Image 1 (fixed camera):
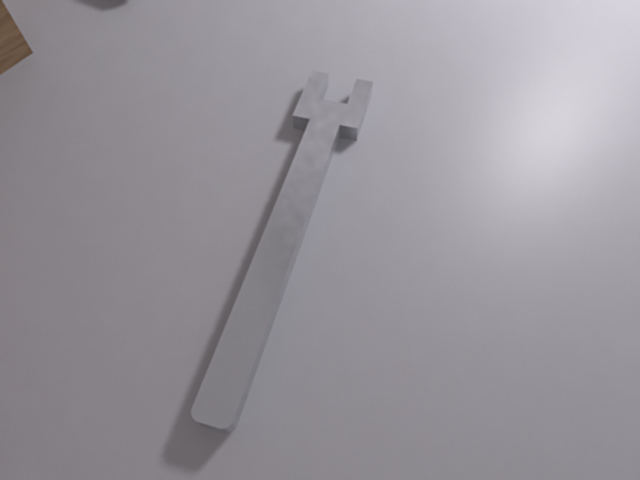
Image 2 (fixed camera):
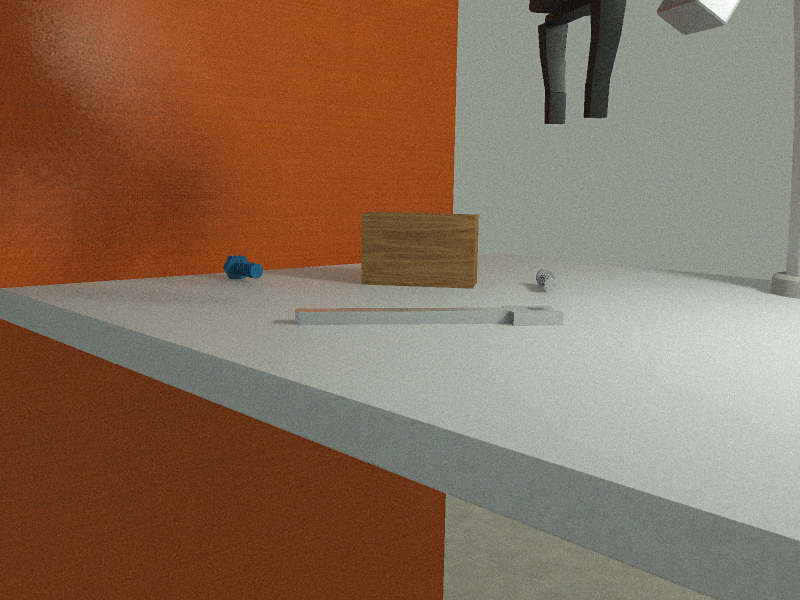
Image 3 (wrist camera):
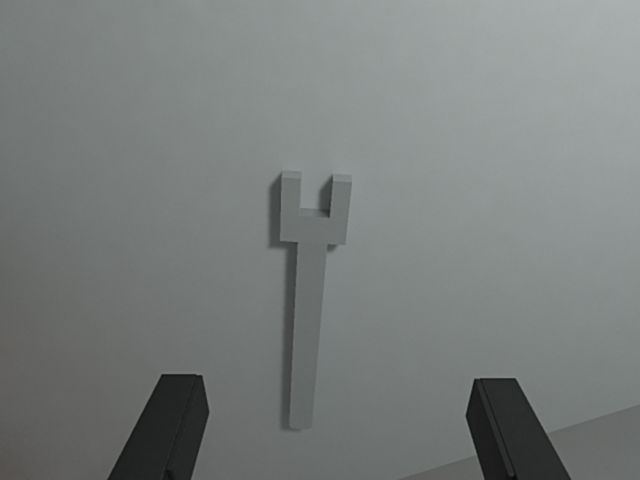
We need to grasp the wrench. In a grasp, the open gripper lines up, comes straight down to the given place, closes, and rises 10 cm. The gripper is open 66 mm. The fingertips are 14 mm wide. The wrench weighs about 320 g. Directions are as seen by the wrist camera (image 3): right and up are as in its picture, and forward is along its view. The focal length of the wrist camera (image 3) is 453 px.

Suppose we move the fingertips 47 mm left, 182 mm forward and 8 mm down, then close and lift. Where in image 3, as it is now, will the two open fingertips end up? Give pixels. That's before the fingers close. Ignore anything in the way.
(203, 311) and (304, 312)

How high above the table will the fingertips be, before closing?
6 mm

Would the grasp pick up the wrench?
No.

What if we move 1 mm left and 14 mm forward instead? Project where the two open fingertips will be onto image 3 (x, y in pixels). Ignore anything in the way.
(215, 377) and (449, 379)

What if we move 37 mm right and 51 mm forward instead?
(343, 346) and (525, 348)

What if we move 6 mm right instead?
(231, 392) and (494, 395)

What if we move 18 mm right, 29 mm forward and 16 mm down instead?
(287, 414) and (496, 417)

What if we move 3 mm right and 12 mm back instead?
(206, 411) and (500, 415)

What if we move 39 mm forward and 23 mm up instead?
(235, 287) and (430, 289)

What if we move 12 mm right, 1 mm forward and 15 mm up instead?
(254, 332) and (513, 334)

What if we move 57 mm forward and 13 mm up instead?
(244, 308) and (419, 309)
